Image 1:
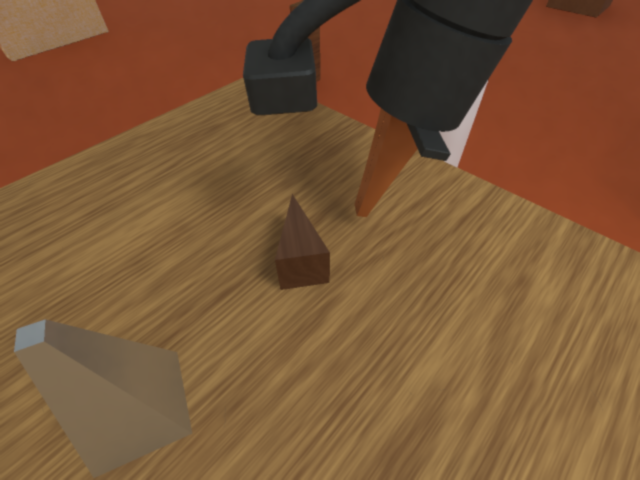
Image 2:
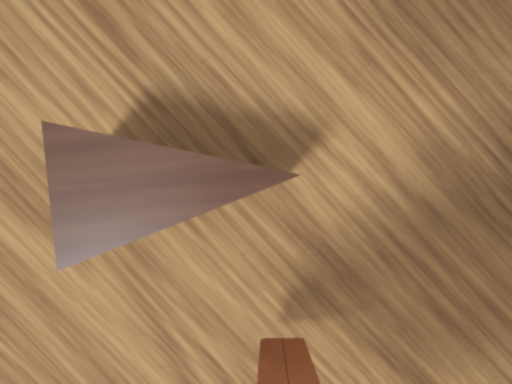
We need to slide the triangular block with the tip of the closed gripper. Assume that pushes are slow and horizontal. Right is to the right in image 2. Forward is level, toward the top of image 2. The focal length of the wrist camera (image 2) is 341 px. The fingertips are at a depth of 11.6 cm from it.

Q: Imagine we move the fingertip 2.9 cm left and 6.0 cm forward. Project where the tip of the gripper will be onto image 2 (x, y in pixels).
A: (193, 170)

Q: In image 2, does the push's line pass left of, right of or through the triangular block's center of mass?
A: Right of it

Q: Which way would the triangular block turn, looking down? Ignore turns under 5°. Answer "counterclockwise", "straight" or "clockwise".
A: counterclockwise
